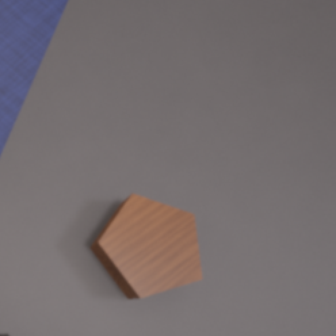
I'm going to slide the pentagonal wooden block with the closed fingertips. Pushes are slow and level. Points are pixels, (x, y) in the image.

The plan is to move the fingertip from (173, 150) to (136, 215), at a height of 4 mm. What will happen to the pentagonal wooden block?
It slides, and turns counterclockwise by about 20° (seen from above).
